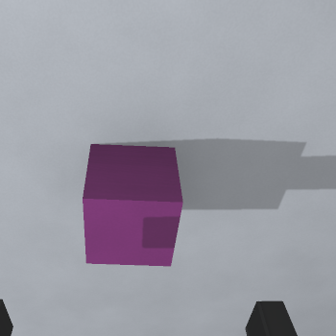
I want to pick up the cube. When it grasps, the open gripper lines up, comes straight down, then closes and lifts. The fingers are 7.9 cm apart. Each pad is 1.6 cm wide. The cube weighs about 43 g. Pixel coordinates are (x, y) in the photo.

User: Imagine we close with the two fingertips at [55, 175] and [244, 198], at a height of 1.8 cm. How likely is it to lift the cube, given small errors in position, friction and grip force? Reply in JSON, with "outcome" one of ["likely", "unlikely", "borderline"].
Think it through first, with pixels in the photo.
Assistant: Way in: clear.
The fingers overlap it by 1.8 cm from their tips.
Width at the pads: 3.6 cm
Once gripped, the pads press on it head-on.
Weight: about 43 g
Center of mass: [130, 205], 1.2 cm horizontally from the middle of where it's gripped
The pads can hold that.
Answer: {"outcome": "likely"}
